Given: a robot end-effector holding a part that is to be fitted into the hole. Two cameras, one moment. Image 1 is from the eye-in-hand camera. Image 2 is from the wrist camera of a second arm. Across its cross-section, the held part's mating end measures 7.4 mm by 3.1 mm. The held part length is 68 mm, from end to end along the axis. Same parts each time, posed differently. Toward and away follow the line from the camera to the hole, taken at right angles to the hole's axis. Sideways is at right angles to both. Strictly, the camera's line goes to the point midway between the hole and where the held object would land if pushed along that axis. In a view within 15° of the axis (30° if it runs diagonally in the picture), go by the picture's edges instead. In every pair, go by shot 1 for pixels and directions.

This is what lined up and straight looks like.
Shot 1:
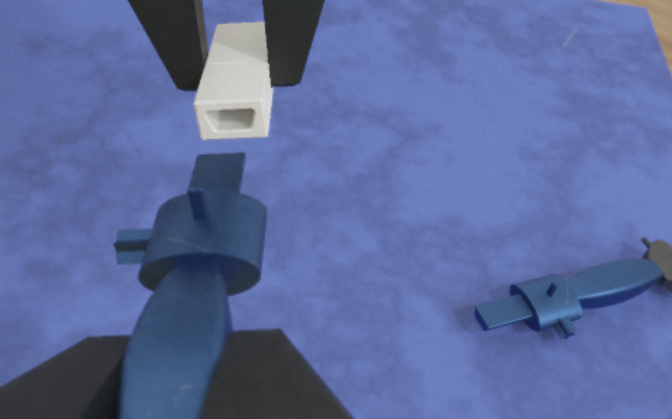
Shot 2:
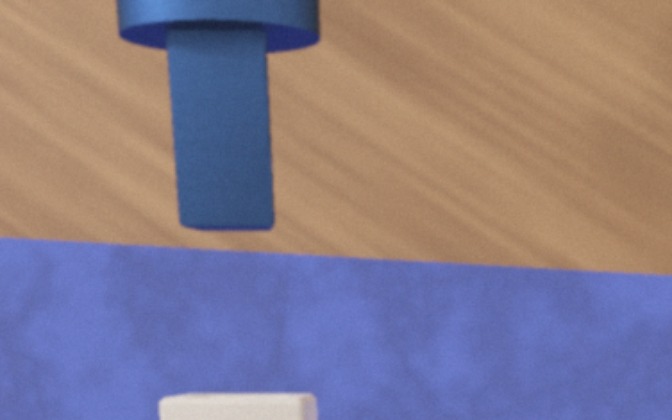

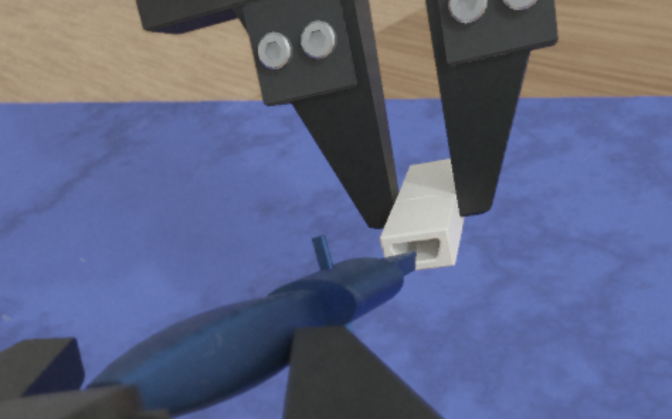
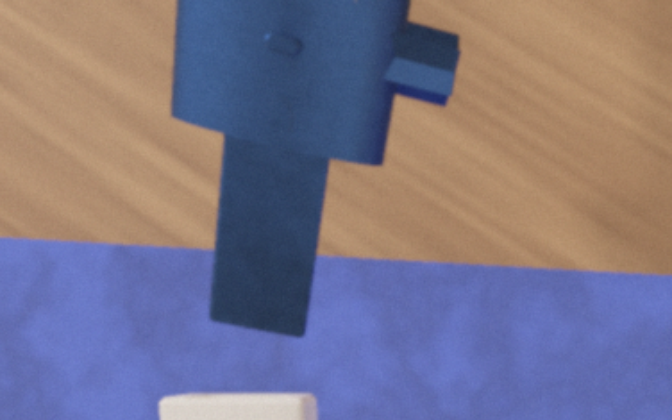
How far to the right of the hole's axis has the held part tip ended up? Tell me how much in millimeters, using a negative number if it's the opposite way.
-2.2

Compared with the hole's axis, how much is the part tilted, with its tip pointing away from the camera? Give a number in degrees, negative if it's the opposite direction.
9

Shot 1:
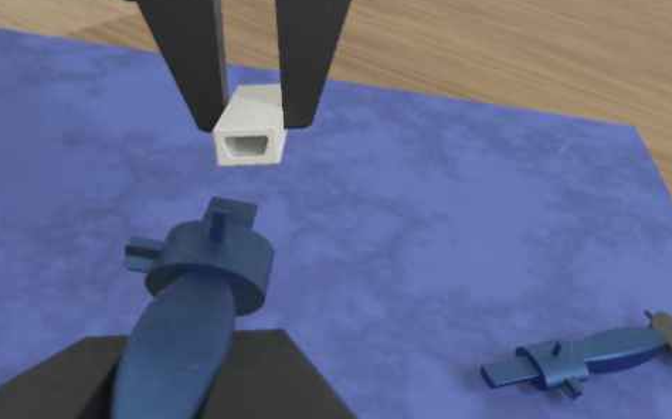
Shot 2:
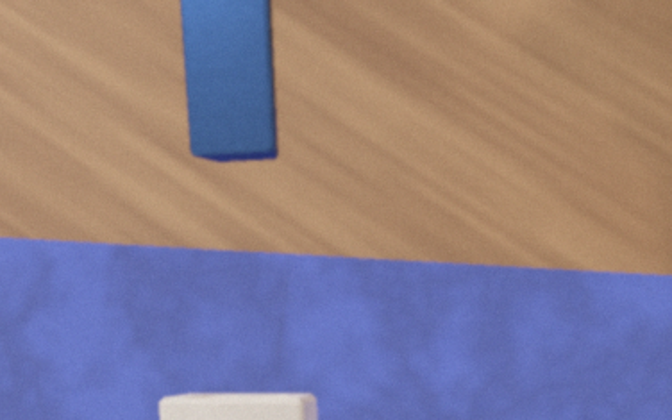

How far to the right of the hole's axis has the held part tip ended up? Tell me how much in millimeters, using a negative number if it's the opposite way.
1.7

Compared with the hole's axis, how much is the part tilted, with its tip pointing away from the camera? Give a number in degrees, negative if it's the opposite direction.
0

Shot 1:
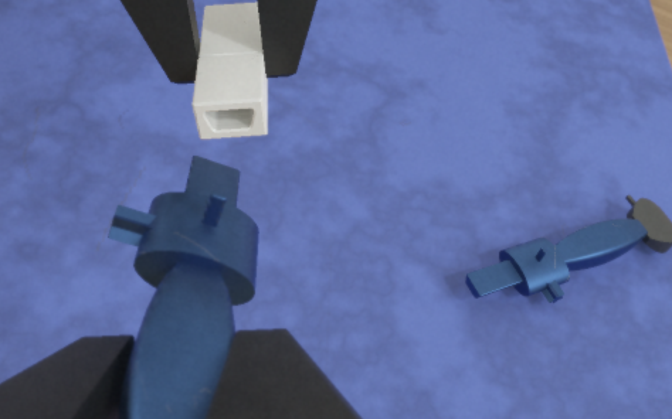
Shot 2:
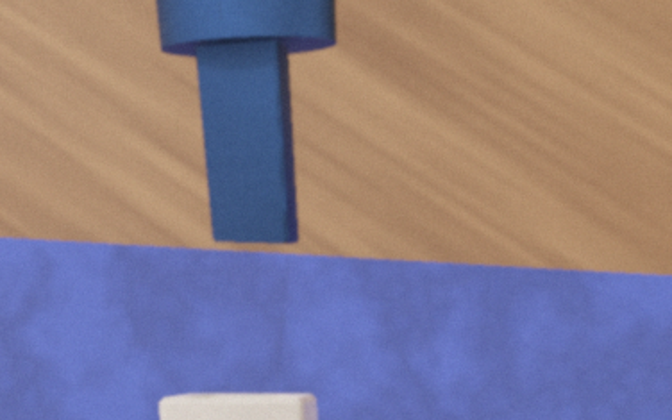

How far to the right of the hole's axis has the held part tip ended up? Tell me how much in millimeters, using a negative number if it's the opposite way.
-1.9

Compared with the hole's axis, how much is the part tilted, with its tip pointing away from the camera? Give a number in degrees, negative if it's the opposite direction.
8

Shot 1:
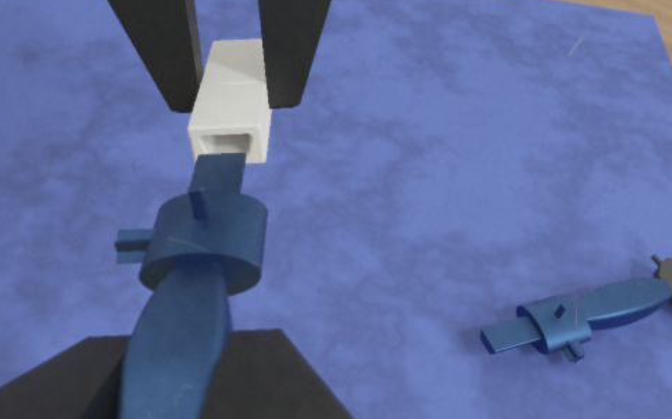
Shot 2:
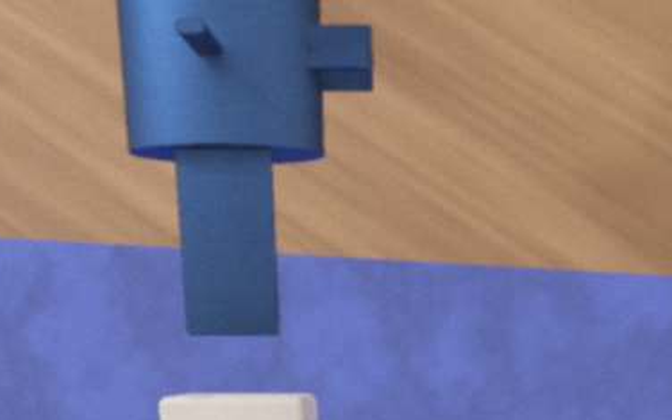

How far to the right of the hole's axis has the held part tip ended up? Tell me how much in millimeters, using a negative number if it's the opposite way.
0.0

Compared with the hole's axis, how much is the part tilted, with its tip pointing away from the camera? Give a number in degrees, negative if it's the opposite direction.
0

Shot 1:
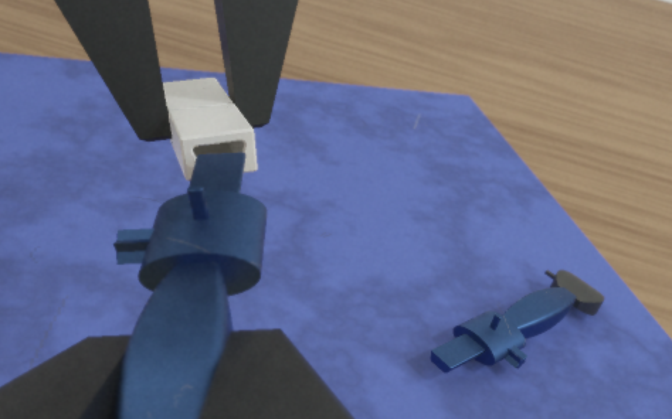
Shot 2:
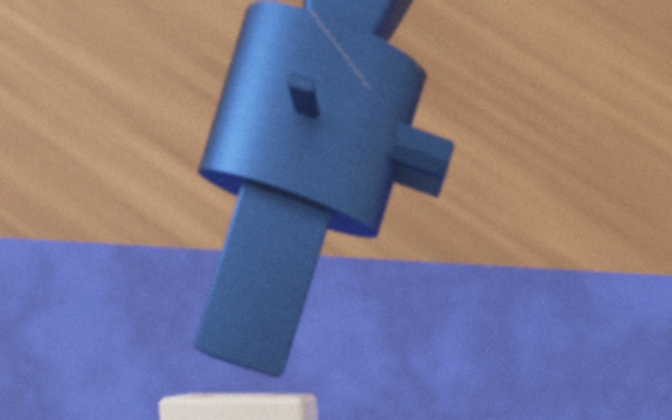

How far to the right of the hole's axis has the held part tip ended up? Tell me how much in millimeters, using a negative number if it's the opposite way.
-0.1

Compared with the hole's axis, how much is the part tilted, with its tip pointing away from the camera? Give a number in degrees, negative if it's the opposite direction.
-3
